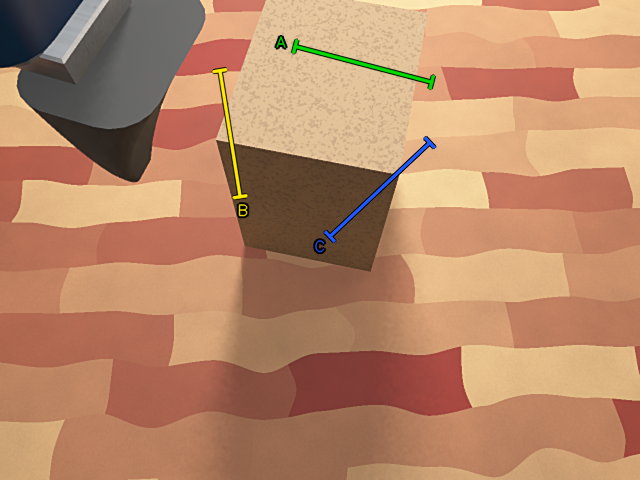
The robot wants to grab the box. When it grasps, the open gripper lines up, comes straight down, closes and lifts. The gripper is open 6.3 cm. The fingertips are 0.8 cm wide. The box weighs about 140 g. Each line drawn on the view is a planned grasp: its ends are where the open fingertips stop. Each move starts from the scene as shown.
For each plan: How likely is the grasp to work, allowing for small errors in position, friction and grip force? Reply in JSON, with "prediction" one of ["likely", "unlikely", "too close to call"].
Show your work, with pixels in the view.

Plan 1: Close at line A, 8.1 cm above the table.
Open fingertips: (295, 46) and (431, 82)
Way in: a finger hits the box at (289, 25).
Answer: {"prediction": "unlikely"}

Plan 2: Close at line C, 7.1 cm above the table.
Open fingertips: (329, 236) and (429, 142)
Way in: clear.
The fingers overlap it by 2.6 cm from their tips.
They meet a corner or a slope.
That's too steep for friction to hold.
Answer: {"prediction": "unlikely"}
